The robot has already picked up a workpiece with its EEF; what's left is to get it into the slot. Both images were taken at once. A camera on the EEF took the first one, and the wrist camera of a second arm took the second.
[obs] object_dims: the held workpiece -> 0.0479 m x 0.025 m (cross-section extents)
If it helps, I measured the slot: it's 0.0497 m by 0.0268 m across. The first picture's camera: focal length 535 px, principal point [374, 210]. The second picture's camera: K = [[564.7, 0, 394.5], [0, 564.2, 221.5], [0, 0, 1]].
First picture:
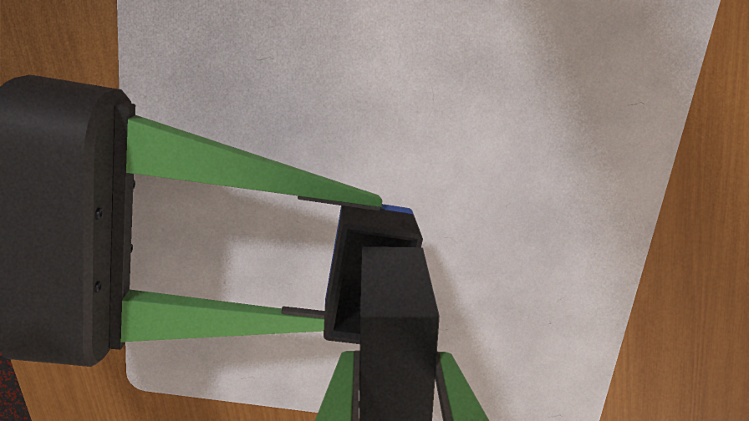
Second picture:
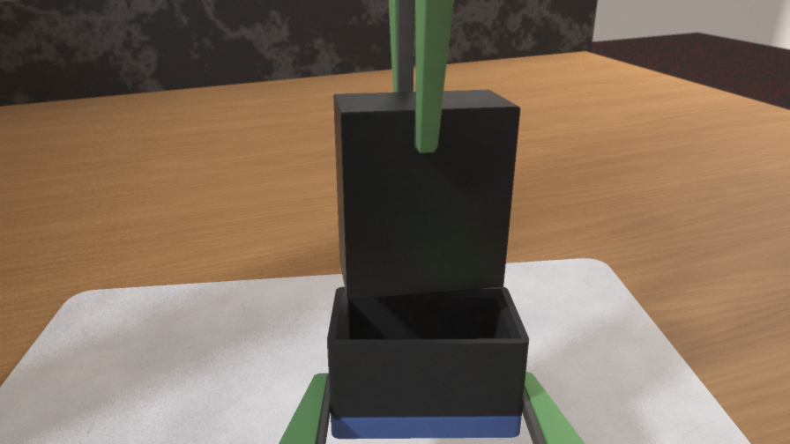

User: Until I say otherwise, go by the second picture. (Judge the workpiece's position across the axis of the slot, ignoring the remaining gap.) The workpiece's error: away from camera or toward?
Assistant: Away from the camera.

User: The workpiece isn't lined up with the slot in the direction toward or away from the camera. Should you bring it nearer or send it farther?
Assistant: Nearer

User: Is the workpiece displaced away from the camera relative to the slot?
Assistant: Yes

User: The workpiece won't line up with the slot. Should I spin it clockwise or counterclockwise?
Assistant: Spin it 9° clockwise.

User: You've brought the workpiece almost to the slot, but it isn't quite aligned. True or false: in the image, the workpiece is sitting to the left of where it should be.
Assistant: True

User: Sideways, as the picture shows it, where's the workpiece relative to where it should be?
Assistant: Too far left

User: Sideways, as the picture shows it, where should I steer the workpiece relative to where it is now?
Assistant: Further right

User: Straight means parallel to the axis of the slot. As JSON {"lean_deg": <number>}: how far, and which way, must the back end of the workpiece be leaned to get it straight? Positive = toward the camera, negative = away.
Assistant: {"lean_deg": -3}

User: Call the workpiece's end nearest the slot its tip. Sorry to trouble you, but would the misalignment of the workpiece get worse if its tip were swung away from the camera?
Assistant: Yes
